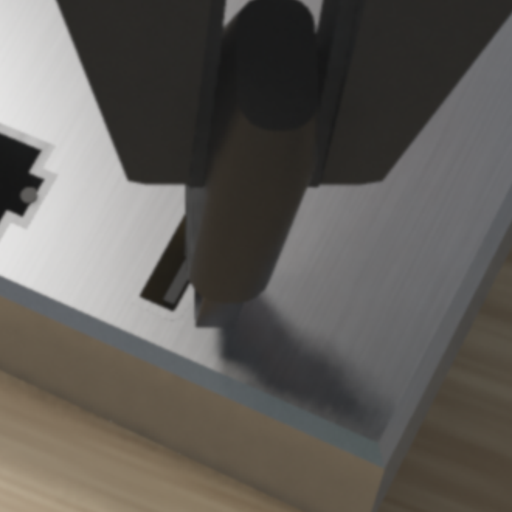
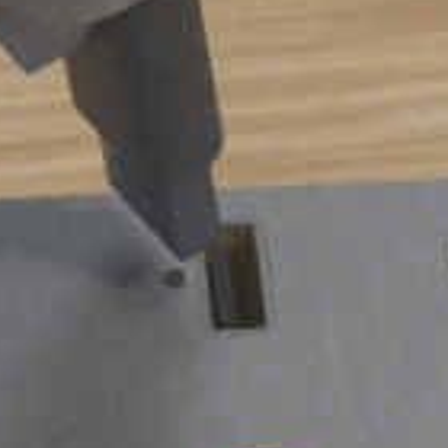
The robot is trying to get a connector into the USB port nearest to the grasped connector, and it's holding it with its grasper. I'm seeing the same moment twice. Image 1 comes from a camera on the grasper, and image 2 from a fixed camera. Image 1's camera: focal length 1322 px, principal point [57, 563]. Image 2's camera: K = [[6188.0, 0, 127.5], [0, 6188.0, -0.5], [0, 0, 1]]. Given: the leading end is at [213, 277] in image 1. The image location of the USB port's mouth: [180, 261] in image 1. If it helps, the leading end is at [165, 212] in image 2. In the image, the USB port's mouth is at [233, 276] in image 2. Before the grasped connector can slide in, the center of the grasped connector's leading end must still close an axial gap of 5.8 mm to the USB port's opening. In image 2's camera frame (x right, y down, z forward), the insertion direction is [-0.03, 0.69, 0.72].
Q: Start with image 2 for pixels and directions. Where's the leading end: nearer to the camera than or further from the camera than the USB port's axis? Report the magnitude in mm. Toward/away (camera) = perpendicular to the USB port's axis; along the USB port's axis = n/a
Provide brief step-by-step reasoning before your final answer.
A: Image 2: leading end at [165, 212], USB port at [233, 276]
Image 1: leading end at [213, 277], USB port at [180, 261]
Let g be the gap along the axis, d the offset away from image 2's camera, and s the offset to the right in image 2
s ≈ -6.2 mm
In image 2 it looks 5.3 mm out along the axis: 0.66 g + 0.75 d + 0.01 s = 5.3
In image 1 it looks -2.2 mm out along the axis: 0.46 g - 0.68 d + 0.58 s = -2.2
Solving: g = 5.9 mm, d = 1.9 mm
Answer: further, 1.9 mm
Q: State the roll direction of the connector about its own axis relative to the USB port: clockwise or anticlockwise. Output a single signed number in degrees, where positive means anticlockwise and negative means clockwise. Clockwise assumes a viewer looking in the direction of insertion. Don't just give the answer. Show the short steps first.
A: Across its leading end, its midline runs from [144, 224] to [187, 199]
Matched to the USB port, that would run from [140, 215] to [191, 208]
So it's rolled about 28° anticlockwise
Answer: 28
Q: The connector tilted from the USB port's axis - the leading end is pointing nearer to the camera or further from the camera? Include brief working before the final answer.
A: Leading end at [165, 212]
20 mm back along its center line: [136, 58]
If it were straight, that would be at [173, 53]
The difference has a component of 4.8 px nearer to the camera
At about 8.57 px/mm, that's 4.8 / 8.57 = 0.6 mm
Its top leans asin(0.6 / 20) = 2° that way, so its leading end points further from the camera
Answer: further
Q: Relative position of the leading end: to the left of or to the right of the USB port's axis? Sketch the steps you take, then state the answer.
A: Leading end at [165, 212], USB port at [233, 276]
Gap along the axis ≈ 5.8 mm
Pushed straight in, it lands at [163, 256]
Its miss has a component of 70.6 px to the left
Scale that way ≈ 11.42 px/mm
Offset = 70.6 / 11.42 = 6.2 mm
Answer: left
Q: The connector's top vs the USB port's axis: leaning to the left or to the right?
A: left
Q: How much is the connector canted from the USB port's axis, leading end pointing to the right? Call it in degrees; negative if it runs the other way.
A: 9
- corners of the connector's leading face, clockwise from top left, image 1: [192, 226], [232, 226], [235, 329], [194, 329]
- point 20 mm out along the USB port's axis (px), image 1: [170, 169]
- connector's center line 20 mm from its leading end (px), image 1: [237, 194]
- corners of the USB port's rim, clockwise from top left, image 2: [200, 226], [253, 223], [267, 328], [213, 331]
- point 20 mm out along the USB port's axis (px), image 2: [242, 121]
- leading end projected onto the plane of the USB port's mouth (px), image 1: [214, 300]
